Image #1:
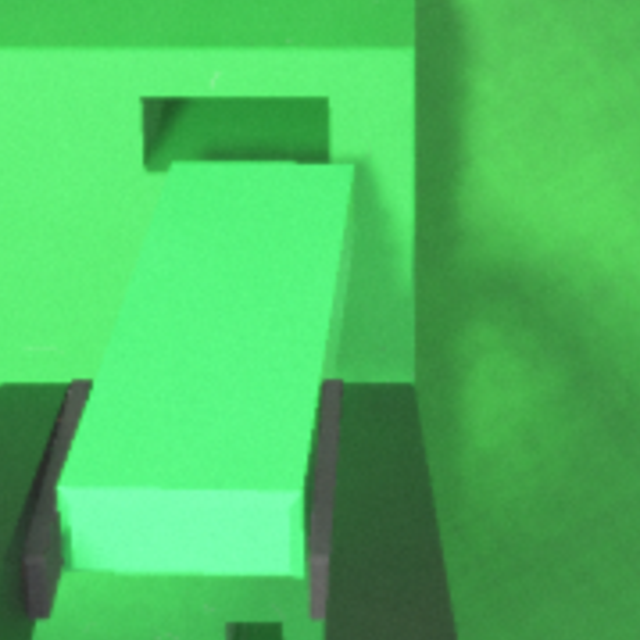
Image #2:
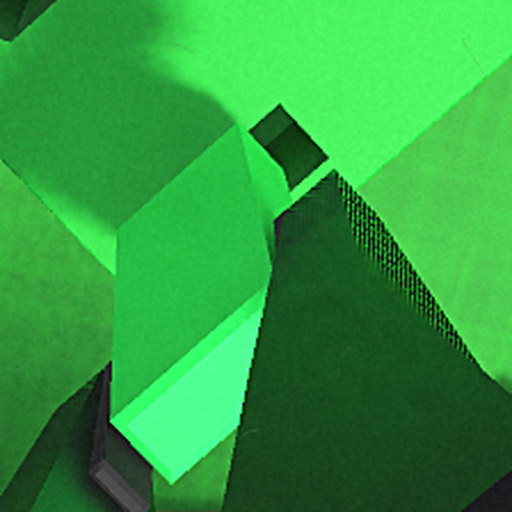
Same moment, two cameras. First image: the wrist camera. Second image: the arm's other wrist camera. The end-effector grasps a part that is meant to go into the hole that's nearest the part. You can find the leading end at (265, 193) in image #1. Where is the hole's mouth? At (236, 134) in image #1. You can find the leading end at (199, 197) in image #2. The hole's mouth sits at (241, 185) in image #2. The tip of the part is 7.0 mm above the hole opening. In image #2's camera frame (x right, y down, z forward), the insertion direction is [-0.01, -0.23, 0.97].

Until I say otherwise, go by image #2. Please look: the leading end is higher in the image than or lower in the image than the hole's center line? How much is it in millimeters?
higher, 0.5 mm
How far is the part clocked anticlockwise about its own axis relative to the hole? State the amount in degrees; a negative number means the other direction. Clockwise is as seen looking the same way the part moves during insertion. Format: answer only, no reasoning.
0
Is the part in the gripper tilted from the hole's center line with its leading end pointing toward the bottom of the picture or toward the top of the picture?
down
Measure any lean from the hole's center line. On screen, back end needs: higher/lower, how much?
Lower, 2°
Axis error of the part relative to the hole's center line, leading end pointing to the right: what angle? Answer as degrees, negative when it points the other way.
-1
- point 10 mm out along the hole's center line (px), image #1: (228, 171)
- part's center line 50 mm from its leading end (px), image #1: (205, 436)
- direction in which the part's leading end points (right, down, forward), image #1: [0.04, -0.42, 0.91]
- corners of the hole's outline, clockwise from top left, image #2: (153, 213), (279, 103), (329, 157), (204, 266)
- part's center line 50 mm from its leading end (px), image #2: (215, 329)
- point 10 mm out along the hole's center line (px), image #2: (243, 208)
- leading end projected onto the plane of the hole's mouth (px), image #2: (199, 182)
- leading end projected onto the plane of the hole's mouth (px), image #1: (269, 167)
